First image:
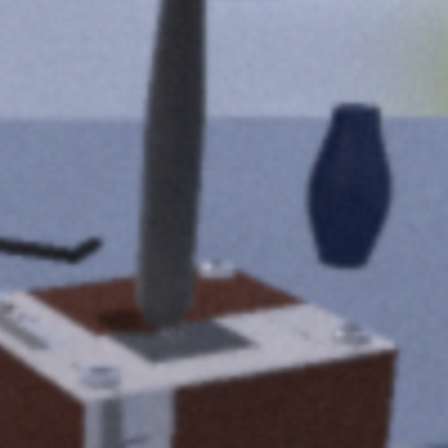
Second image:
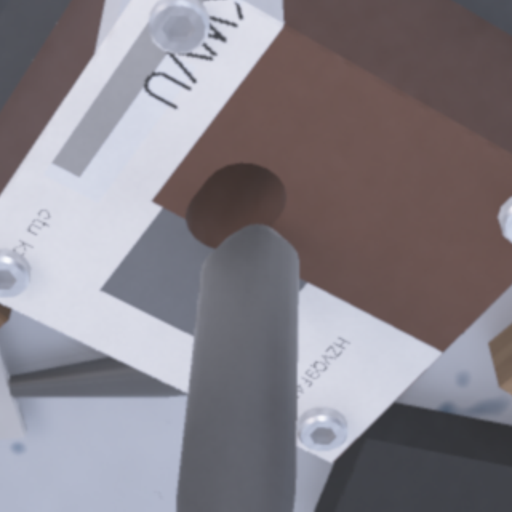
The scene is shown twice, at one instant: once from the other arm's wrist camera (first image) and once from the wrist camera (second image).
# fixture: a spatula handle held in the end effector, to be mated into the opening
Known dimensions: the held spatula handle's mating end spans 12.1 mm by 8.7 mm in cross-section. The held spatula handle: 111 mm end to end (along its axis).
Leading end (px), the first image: (162, 321)
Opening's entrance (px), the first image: (129, 321)
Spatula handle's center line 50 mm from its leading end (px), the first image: (181, 18)
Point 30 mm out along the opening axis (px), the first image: (135, 143)
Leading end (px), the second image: (251, 245)
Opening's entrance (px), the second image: (235, 207)
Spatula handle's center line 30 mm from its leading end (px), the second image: (238, 447)
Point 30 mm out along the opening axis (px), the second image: (235, 396)
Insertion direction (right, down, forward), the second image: [0.06, -0.51, 0.86]
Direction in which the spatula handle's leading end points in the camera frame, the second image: [0.11, -0.55, 0.83]
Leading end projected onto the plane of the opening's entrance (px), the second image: (251, 243)
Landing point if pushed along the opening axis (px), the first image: (161, 324)
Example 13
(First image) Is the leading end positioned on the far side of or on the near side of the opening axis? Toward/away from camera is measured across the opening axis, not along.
Near side
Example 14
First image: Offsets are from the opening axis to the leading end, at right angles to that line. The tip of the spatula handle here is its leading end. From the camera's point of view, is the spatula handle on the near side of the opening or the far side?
The near side.
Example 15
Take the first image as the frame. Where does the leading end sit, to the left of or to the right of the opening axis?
Right
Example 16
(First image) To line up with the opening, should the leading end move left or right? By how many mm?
Left, 5.4 mm
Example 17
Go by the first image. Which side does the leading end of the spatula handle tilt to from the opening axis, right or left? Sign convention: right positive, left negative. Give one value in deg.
-1.2
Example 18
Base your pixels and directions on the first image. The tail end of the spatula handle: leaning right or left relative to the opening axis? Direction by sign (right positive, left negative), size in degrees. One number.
1.2
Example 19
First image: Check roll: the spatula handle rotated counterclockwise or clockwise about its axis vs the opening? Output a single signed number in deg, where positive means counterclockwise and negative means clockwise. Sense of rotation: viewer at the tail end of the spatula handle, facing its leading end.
-17.4
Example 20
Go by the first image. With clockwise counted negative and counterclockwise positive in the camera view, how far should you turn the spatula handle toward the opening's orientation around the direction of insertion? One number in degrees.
+17.4°
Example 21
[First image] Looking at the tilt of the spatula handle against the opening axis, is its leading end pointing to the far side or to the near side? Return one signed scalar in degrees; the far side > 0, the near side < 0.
3.9
